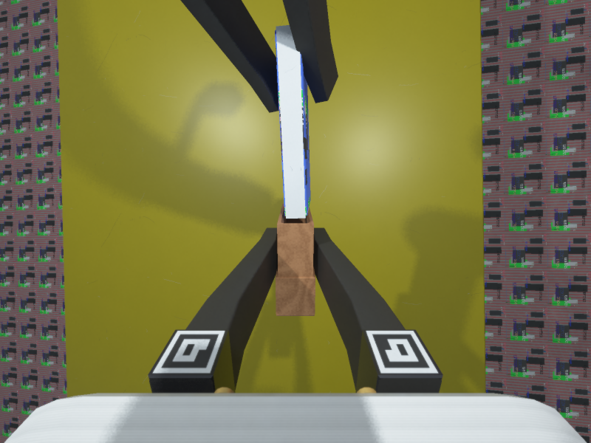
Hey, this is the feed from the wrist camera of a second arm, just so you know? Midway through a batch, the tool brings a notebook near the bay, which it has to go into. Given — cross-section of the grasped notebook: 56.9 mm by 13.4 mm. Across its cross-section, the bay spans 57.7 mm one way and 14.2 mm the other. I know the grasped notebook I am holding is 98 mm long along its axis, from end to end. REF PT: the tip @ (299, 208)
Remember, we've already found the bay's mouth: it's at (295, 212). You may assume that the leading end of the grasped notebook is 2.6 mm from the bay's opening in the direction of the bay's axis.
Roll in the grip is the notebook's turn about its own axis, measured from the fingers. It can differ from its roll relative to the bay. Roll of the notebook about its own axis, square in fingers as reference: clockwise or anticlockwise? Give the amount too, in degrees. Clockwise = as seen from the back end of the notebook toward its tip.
anticlockwise, 26°
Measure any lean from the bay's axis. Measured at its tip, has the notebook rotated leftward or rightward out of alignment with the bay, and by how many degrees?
Rightward, 2°
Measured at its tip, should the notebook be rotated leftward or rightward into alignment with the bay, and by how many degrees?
Leftward, 2°
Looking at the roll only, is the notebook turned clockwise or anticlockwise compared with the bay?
clockwise
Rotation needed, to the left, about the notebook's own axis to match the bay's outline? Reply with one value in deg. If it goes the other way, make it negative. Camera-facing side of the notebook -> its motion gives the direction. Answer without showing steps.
-5
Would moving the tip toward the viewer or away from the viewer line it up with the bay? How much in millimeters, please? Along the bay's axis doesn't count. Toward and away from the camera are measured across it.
Unclear from this view: probably between 9 mm toward and 5 mm away. I'd look again from closer, or from another side.
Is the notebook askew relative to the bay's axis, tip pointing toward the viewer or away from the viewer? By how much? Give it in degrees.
0°
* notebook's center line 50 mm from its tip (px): (296, 132)
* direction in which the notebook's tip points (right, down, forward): [0.04, 0.97, 0.25]
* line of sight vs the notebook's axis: 78°
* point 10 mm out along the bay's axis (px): (295, 197)
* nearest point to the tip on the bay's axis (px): (295, 208)
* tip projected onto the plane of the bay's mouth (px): (299, 212)
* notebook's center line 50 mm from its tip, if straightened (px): (299, 132)
